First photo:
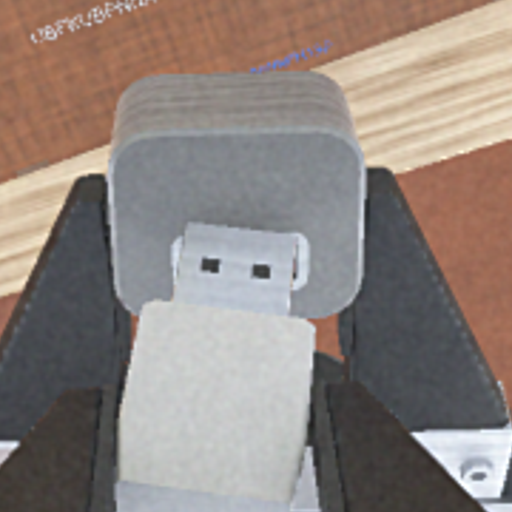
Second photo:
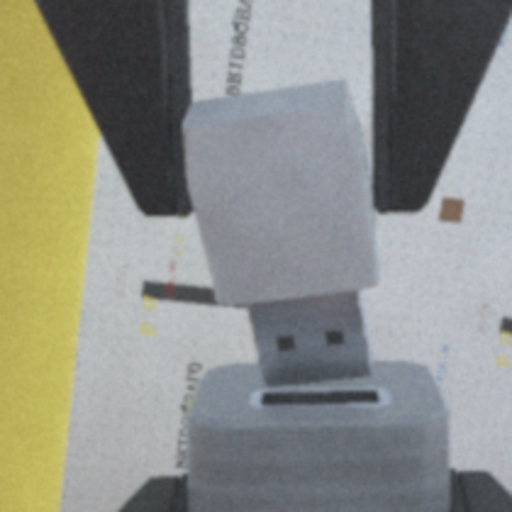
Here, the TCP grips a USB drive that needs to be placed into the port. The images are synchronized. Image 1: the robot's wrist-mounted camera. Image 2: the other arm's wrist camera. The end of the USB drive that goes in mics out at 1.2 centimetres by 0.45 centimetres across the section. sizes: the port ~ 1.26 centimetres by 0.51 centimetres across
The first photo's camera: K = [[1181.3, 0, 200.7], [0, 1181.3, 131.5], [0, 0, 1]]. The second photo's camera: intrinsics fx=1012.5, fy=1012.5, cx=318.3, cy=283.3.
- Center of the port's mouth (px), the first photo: (240, 262)
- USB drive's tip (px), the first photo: (240, 240)
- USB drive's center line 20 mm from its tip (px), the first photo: (217, 399)
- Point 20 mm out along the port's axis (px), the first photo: (248, 371)
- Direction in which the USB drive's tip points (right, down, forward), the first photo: [0.13, -0.70, 0.70]
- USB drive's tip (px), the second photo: (319, 371)
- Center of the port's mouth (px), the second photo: (320, 398)
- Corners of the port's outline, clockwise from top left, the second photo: (262, 392), (377, 390), (380, 403), (260, 406)
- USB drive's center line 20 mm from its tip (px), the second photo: (287, 211)
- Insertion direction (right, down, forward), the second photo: [0.02, 0.98, 0.18]
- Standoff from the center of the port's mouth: 1.9 mm
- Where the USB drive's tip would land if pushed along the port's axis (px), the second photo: (319, 387)
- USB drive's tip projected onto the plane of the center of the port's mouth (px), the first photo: (239, 231)
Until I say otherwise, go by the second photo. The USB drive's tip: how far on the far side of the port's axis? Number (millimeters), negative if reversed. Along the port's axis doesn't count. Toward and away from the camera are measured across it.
3.9
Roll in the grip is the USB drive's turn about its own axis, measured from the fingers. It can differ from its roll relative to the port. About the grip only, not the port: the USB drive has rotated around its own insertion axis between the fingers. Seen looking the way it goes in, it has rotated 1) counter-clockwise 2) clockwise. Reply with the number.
2
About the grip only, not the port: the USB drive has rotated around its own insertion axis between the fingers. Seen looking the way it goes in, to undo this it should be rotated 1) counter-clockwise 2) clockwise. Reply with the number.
1
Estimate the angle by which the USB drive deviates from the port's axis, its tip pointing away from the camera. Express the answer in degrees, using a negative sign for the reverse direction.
20
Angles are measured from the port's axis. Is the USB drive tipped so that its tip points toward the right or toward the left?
Its tip points toward the right.
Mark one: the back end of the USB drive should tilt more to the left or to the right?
right
